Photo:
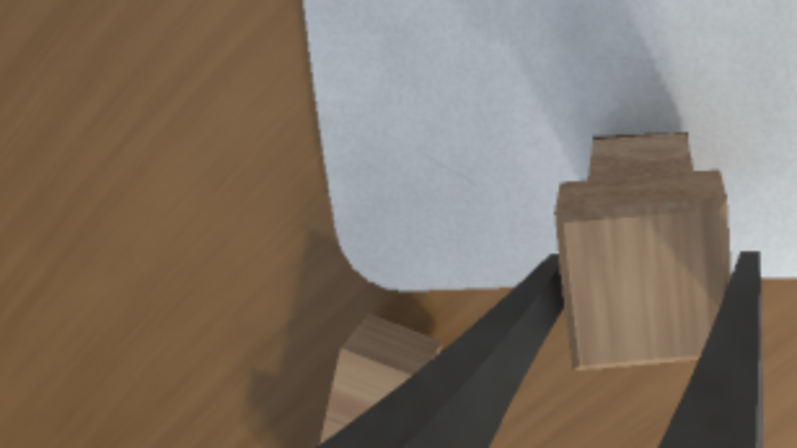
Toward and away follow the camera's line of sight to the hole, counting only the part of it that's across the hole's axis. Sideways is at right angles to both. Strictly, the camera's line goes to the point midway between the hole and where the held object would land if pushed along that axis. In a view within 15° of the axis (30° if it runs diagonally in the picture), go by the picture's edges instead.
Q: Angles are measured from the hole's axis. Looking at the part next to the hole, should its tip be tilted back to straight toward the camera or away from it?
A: Its tip should be tilted back toward the camera.
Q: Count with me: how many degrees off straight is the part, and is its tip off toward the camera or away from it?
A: 4 degrees, away from the camera.
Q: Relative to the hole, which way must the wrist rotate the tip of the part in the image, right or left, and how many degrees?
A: Right, 7 degrees
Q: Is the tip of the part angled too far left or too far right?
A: Too far left
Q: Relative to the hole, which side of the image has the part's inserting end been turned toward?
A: Left
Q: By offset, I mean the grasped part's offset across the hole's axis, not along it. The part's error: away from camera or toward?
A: Toward the camera.
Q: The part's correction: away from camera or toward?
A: Away from the camera.
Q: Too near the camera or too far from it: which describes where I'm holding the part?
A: Too near the camera.
